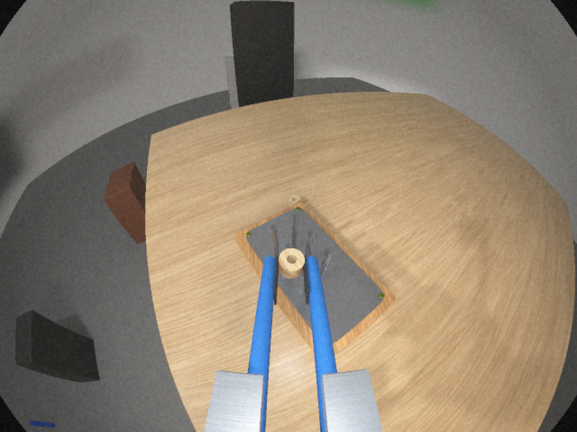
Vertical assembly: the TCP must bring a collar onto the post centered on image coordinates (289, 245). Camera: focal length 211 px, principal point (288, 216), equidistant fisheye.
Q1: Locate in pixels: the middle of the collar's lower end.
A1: (290, 267)
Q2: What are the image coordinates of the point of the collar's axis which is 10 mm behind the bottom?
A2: (291, 261)
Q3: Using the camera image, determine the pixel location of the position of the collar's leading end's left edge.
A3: (278, 267)
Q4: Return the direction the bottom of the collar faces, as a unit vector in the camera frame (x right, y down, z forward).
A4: [-0.09, 0.65, 0.76]
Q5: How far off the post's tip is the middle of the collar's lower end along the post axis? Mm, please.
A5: 9 mm
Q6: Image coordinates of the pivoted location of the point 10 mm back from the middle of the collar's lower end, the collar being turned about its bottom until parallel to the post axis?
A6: (290, 261)
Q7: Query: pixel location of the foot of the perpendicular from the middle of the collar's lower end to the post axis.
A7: (289, 239)
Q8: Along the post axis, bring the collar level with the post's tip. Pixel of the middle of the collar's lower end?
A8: (290, 273)
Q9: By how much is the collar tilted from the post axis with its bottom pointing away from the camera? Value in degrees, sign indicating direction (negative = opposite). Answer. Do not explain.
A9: 0.8
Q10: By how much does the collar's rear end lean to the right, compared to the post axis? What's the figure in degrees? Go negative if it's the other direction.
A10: 5.0
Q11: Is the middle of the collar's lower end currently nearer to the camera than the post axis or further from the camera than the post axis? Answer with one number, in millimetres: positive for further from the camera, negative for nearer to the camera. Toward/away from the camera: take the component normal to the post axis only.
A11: -26
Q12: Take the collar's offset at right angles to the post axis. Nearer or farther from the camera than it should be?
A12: nearer
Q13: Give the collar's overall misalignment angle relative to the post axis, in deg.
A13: 5.1 deg
